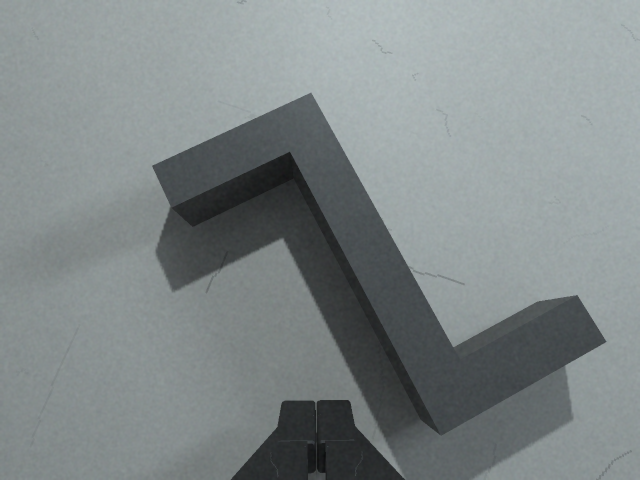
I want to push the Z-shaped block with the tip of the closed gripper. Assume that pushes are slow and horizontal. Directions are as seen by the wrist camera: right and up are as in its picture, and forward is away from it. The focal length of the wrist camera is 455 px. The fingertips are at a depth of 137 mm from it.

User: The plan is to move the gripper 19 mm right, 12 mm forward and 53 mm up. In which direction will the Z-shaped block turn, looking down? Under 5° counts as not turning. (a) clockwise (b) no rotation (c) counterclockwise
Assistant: c
